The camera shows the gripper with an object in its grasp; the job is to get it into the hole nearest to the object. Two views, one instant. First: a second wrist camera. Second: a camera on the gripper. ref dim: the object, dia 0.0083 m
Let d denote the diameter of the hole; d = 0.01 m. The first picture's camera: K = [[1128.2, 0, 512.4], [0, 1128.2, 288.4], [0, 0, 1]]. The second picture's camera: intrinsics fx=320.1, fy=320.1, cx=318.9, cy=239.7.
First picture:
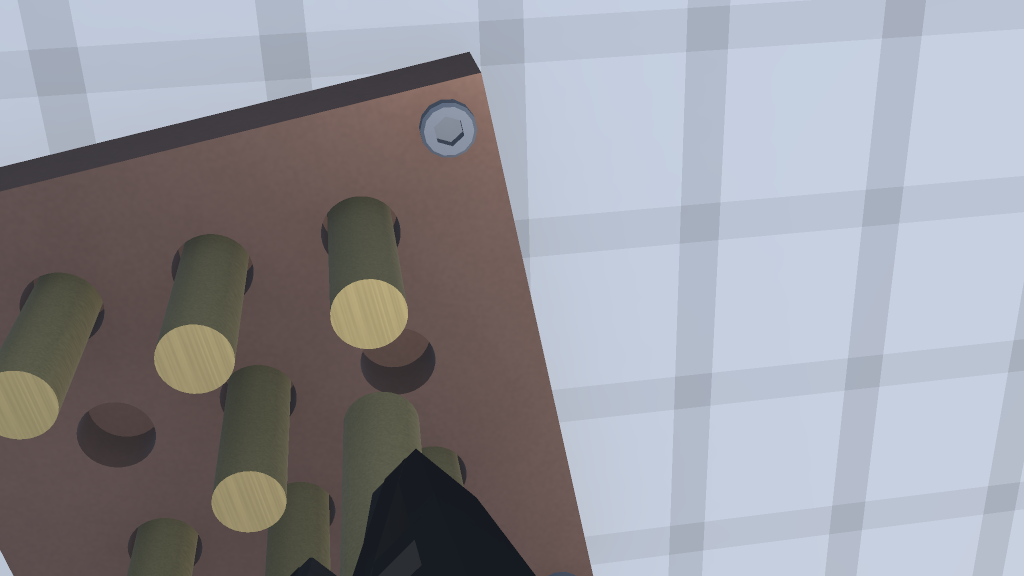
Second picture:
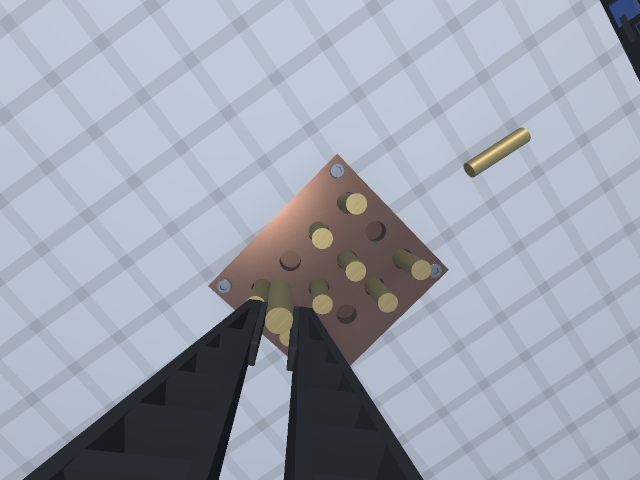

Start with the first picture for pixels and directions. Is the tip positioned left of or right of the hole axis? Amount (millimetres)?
2.9 mm left
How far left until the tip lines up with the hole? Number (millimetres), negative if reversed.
-2.9
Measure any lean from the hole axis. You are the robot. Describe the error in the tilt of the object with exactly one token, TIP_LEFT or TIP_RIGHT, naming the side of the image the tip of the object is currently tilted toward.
TIP_RIGHT
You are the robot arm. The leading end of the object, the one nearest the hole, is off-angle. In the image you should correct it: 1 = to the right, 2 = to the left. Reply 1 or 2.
2
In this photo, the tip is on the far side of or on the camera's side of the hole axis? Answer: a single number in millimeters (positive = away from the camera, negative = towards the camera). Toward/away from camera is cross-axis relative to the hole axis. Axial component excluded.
-6.3
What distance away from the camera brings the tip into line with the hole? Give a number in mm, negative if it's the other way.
6.3
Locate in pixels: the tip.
[381, 423]
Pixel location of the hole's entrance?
[398, 361]
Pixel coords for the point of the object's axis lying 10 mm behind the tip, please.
[383, 477]
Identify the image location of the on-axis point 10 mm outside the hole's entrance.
[403, 399]
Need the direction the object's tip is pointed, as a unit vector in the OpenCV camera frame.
[-0.12, -0.44, 0.89]
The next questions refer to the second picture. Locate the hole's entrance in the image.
[290, 260]
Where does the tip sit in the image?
[280, 289]
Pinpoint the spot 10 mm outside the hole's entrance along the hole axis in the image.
[289, 265]
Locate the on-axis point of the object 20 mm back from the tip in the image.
[279, 307]
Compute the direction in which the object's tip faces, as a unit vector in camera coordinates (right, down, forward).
[-0.11, -0.15, 0.98]
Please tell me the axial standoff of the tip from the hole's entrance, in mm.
25.6
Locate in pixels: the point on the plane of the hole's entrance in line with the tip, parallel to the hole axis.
[283, 273]
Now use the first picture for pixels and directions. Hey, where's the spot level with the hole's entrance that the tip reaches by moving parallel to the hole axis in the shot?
[370, 322]
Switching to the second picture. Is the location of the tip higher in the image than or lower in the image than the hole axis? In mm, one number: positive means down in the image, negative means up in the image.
6.1
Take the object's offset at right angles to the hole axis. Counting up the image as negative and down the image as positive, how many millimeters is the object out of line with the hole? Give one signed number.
+6.1 mm
